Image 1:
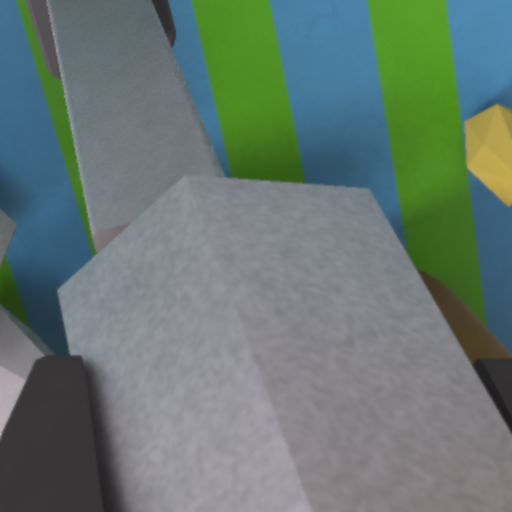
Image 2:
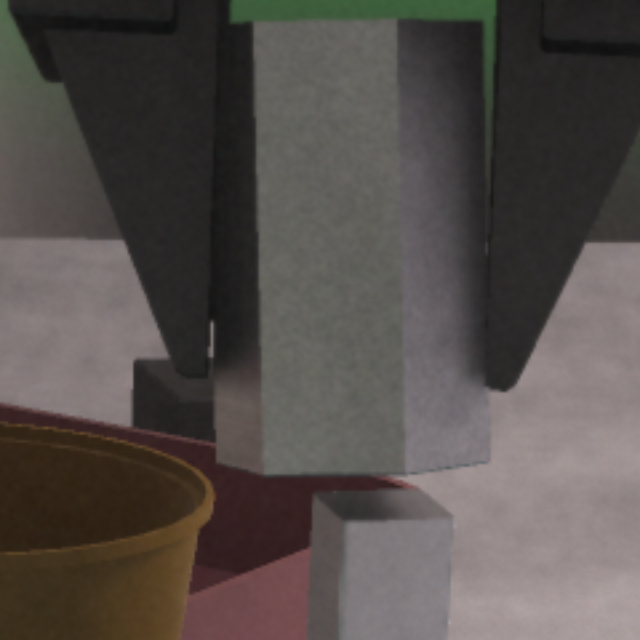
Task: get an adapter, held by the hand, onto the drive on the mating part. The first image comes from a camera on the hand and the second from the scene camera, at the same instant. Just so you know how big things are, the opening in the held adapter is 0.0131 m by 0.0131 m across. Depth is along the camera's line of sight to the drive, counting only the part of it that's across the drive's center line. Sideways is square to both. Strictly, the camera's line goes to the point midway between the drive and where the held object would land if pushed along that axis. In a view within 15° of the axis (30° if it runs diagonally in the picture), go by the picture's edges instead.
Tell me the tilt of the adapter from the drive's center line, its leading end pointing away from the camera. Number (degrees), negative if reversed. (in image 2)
-8

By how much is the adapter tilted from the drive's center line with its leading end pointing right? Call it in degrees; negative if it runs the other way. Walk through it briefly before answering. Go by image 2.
Leading end at [353, 463]
30 mm back along its center line: [347, 186]
If it were straight, that would be at [366, 190]
The difference has a component of 19.5 px left
At about 9.37 px/mm, that's 19.5 / 9.37 = 2.1 mm
Its tail end leans asin(2.1 / 30) = 4° that way, so its leading end points right
Answer: 4

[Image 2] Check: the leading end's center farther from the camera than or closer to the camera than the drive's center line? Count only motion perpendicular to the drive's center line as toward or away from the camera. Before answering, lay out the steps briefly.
Image 2: leading end at [353, 463], drive at [383, 505]
Image 1: leading end at [230, 297], drive at [177, 272]
Let g be the gap along the axis, d the offset away from image 2's camera, and s the offset to the right in image 2
s ≈ -3.5 mm
In image 2 it looks 4.3 mm out along the axis: 0.97 g + 0.25 d = 4.3
In image 1 it looks 3.1 mm out along the axis: 0.61 g + 0.75 d - 0.25 s = 3.1
Solving: g = 4.6 mm, d = -0.8 mm
Answer: Closer

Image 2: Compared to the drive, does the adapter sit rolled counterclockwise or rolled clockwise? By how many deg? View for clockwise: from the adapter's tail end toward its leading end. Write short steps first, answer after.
Across its leading end, its midline runs from [239, 470] to [463, 457]
Matched to the drive, that would run from [236, 469] to [466, 458]
So it's rolled about 5° counterclockwise
Answer: 5° counterclockwise
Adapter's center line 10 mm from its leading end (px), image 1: [266, 393]
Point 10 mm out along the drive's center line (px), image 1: [200, 348]
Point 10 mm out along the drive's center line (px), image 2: [387, 415]
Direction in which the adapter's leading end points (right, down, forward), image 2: [0.01, 0.99, 0.10]
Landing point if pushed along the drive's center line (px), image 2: [351, 505]
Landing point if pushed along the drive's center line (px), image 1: [218, 264]

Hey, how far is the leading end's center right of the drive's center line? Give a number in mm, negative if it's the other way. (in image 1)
3.6

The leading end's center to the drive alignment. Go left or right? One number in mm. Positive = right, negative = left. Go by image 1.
-3.6
